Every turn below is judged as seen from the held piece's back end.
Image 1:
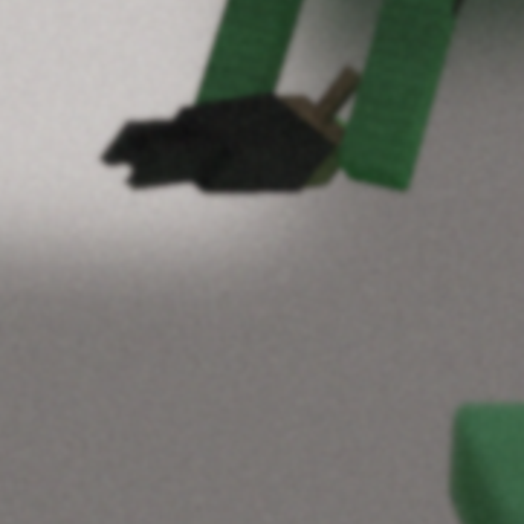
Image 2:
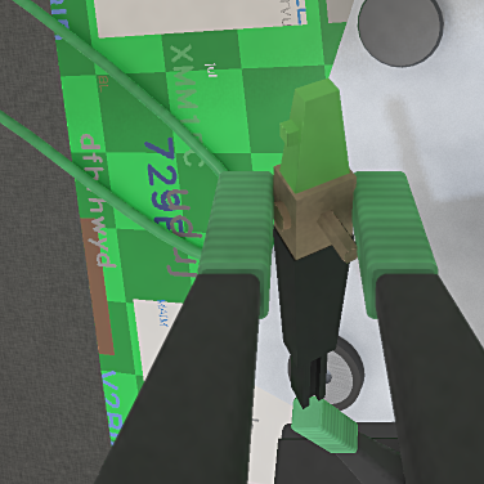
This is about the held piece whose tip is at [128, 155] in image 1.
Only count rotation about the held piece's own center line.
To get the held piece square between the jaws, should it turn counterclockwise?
no
